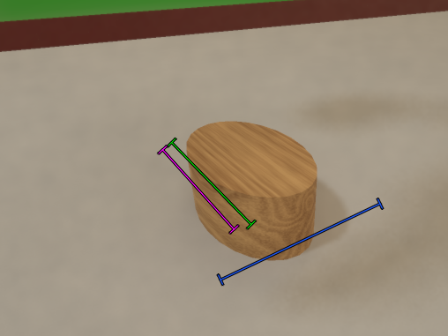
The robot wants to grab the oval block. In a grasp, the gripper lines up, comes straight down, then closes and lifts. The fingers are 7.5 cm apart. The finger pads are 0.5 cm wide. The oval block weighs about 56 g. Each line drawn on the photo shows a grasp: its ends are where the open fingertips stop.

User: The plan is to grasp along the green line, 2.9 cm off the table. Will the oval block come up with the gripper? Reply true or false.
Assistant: false
